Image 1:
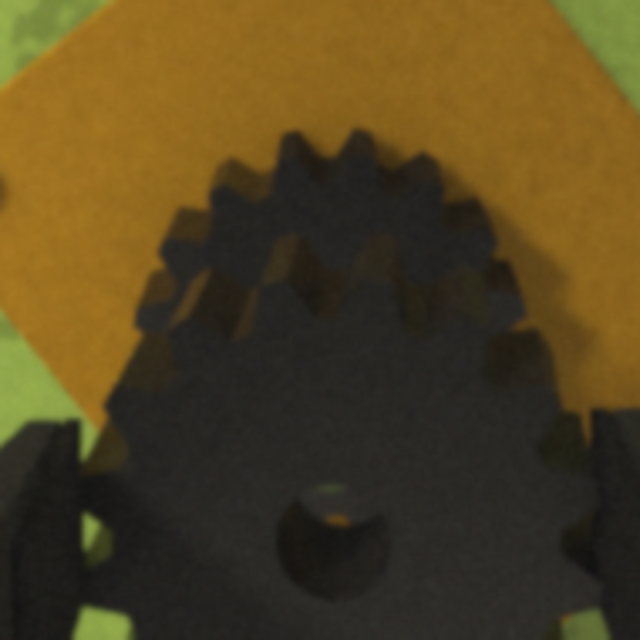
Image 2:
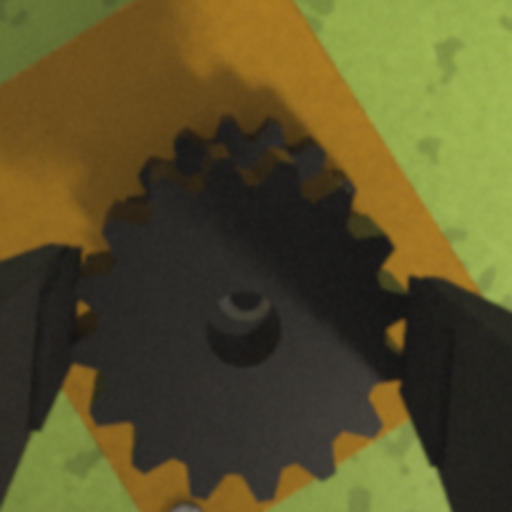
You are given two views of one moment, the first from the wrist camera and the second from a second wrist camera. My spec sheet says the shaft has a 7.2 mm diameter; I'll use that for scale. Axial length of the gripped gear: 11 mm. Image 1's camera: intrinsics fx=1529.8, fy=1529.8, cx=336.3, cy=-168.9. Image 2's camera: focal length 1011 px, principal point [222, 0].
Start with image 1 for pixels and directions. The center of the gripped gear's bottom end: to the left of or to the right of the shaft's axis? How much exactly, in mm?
1.2 mm right
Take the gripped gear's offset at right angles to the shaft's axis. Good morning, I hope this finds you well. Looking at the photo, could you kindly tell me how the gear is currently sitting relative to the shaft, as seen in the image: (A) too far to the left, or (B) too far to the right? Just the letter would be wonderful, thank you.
B
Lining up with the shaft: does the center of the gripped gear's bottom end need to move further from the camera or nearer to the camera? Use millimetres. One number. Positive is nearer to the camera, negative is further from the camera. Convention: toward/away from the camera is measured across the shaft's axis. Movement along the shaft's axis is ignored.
0.0
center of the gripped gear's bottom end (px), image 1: [344, 472]
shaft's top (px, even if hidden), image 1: [327, 453]
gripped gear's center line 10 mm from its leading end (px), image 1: [334, 537]
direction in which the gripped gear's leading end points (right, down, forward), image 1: [0.07, -0.03, 1.00]
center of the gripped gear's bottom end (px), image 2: [236, 300]
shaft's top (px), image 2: [246, 294]
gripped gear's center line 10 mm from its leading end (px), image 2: [243, 327]
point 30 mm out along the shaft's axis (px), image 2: [253, 388]
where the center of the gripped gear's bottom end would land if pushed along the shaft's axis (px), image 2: [235, 292]
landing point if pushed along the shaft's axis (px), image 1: [344, 454]
